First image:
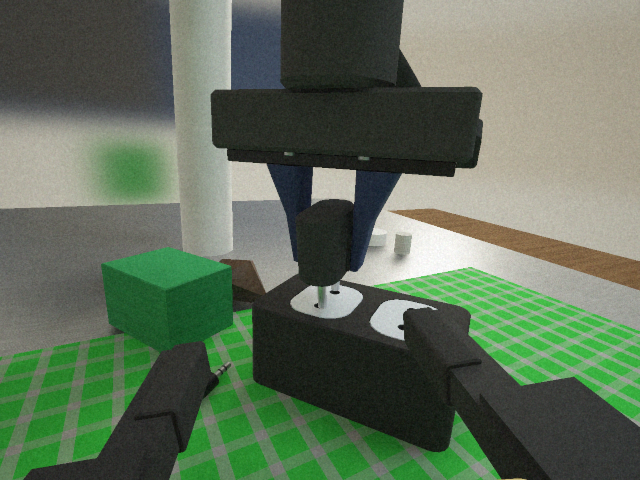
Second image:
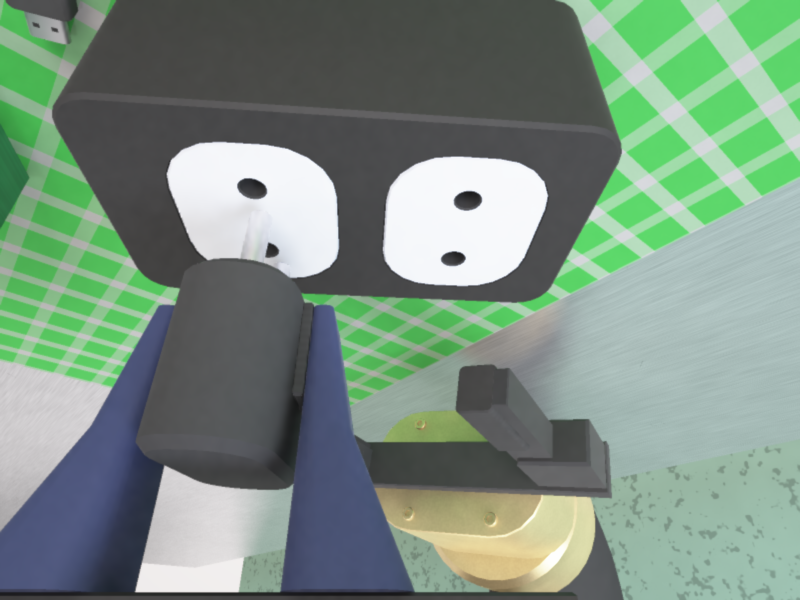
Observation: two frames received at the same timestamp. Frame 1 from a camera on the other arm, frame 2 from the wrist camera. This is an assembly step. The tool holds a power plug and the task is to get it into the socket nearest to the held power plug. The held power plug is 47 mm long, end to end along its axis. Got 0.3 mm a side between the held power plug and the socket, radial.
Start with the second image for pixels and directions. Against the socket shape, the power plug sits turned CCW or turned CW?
CCW

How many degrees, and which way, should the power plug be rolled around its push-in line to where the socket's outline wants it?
4° clockwise.

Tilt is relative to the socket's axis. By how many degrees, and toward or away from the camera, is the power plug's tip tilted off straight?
6 degrees, toward the camera.

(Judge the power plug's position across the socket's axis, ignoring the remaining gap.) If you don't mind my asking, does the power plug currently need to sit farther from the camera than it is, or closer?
closer

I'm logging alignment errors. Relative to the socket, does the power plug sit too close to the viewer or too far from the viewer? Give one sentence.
It sits too far from the viewer.

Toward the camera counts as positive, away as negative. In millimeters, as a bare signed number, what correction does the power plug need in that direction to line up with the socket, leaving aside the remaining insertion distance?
2.9

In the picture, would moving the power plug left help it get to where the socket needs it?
Yes
